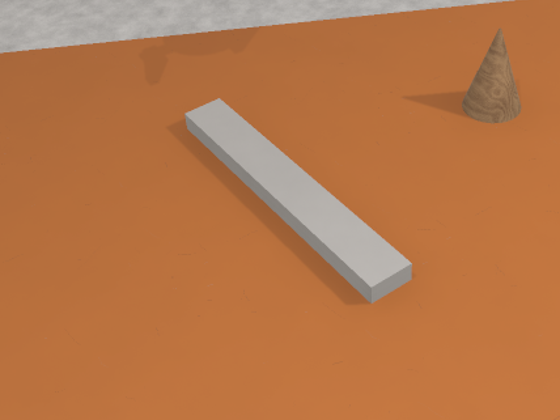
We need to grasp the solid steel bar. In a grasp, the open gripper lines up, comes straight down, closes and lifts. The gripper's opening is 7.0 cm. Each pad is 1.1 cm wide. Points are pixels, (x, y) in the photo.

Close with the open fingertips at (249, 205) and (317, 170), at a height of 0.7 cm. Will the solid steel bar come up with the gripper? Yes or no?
Yes
